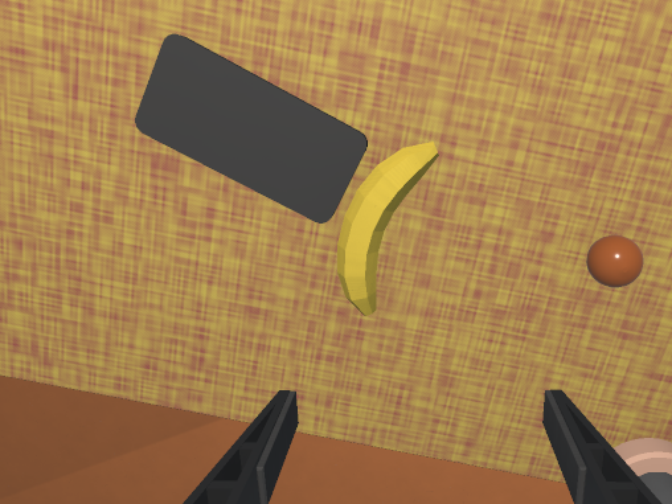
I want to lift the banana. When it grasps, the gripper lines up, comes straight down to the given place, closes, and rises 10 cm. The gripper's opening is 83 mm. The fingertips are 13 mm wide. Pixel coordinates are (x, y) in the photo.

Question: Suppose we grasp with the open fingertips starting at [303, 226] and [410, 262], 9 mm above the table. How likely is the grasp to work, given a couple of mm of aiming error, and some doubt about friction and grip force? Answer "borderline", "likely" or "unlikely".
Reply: likely
